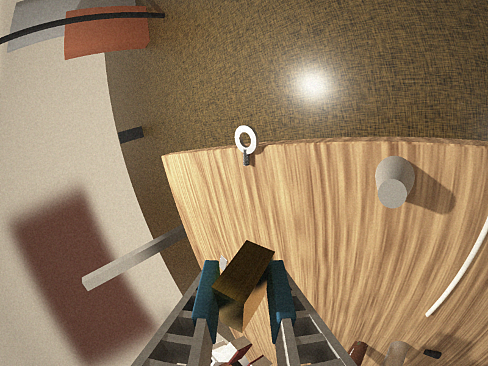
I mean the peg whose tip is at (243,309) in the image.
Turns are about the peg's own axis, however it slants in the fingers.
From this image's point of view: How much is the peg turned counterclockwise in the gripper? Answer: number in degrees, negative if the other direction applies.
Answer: -29
